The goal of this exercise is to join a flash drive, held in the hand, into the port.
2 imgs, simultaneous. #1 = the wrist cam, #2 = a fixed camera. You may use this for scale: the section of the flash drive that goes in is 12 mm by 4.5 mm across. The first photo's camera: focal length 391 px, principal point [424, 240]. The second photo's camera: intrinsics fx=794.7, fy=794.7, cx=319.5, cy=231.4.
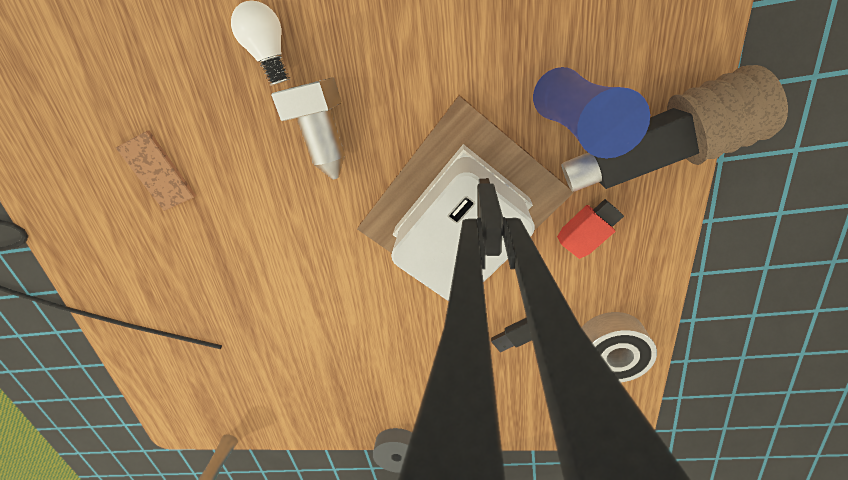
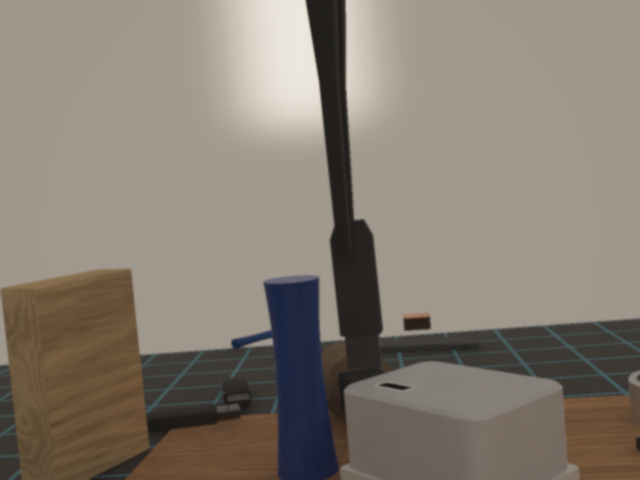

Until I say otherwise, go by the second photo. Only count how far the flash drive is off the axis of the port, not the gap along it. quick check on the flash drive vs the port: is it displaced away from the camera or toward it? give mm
away from the camera, 11 mm
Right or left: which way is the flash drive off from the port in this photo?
It's off to the left.
